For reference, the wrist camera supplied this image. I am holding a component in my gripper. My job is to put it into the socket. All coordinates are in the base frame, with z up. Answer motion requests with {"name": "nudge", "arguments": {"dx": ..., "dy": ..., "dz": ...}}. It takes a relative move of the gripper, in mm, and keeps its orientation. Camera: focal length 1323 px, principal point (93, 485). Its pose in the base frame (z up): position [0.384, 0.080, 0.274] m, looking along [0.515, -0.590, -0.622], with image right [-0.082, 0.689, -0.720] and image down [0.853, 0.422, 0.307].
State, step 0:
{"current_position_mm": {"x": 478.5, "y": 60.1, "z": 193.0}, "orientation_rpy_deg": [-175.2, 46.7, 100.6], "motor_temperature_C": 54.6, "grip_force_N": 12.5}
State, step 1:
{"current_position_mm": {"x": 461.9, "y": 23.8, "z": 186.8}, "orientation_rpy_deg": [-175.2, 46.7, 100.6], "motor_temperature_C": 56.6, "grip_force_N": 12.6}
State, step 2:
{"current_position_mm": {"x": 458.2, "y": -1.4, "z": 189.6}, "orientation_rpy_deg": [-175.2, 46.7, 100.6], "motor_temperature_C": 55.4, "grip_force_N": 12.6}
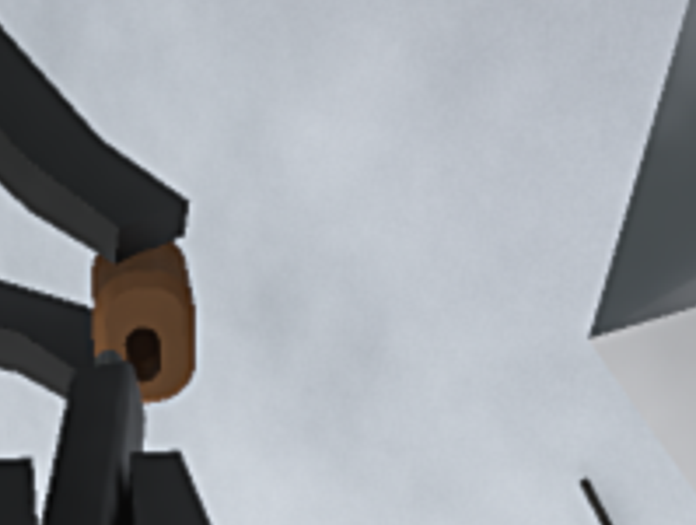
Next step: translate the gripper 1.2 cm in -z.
{"name": "nudge", "arguments": {"dx": 0.0, "dy": 0.0, "dz": -12.0}}

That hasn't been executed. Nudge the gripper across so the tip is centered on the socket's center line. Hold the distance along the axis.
{"name": "nudge", "arguments": {"dx": 2.0, "dy": 3.1, "dz": -3.3}}

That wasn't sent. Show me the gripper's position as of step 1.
{"x": 461.9, "y": 23.8, "z": 186.8}

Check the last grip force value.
12.6 N
